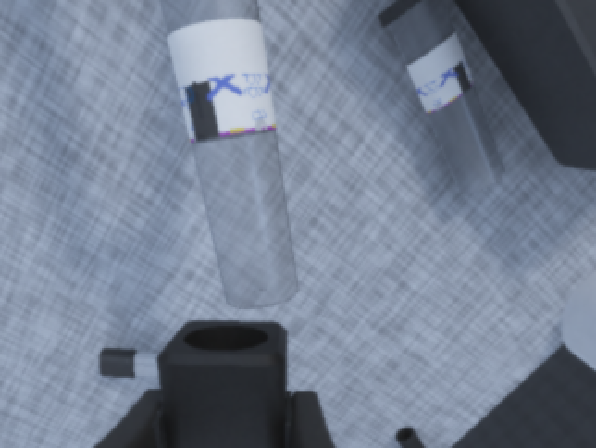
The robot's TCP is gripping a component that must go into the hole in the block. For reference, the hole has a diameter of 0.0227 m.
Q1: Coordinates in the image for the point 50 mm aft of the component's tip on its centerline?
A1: [227, 101]
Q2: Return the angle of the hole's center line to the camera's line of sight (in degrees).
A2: 73 degrees
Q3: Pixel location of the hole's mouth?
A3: [226, 337]
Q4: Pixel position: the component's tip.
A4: [263, 298]
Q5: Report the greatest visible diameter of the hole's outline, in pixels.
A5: 84 px
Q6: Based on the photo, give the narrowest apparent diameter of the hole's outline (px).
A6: 25 px
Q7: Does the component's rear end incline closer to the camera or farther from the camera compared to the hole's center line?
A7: Closer
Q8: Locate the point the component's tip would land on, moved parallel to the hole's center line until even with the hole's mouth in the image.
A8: [263, 321]
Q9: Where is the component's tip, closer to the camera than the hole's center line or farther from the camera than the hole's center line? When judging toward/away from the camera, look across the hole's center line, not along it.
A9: Farther
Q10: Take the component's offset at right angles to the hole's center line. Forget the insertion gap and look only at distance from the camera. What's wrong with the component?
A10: Too far from the camera.
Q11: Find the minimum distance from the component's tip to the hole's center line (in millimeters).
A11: 18 mm
